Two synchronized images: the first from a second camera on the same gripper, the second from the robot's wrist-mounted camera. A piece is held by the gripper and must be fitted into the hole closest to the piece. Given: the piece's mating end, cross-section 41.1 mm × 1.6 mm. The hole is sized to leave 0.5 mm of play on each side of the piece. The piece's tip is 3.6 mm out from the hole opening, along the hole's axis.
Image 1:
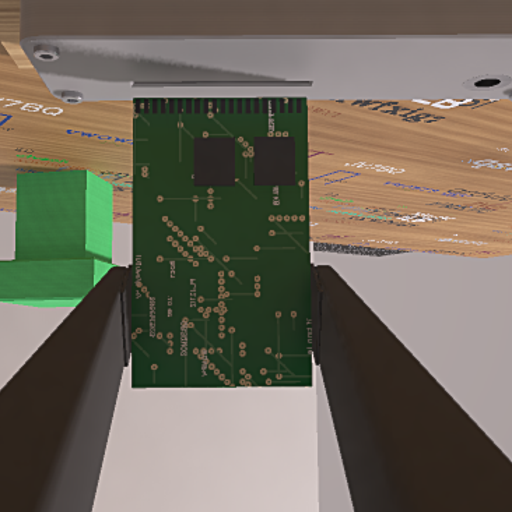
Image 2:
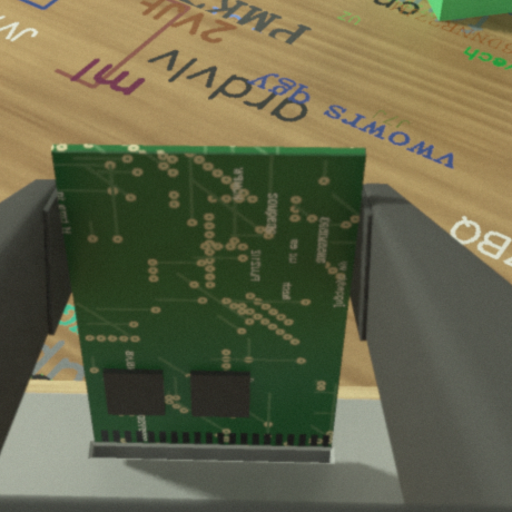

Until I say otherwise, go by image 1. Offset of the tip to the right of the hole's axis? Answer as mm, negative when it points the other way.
-0.3

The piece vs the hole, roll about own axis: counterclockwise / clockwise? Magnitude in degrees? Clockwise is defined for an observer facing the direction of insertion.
0 degrees

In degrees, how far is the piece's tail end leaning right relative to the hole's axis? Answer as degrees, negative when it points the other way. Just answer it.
0

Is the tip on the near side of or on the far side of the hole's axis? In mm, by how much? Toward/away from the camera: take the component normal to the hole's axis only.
near side, 0.1 mm
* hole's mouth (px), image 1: [221, 83]
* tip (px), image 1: [220, 98]
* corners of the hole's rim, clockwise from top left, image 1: [132, 82], [310, 81], [309, 85], [133, 86]
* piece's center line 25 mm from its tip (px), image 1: [220, 201]
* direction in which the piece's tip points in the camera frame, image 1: [-0.01, -0.99, 0.11]
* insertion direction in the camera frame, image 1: [-0.01, -0.99, 0.11]
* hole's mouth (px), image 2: [211, 452]
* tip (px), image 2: [212, 441]
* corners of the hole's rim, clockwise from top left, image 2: [93, 443], [330, 448], [331, 461], [91, 455]
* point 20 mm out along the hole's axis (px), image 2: [210, 384]
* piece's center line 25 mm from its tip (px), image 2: [211, 352]
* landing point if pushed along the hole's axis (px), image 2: [212, 452]
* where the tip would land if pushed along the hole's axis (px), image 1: [220, 83]
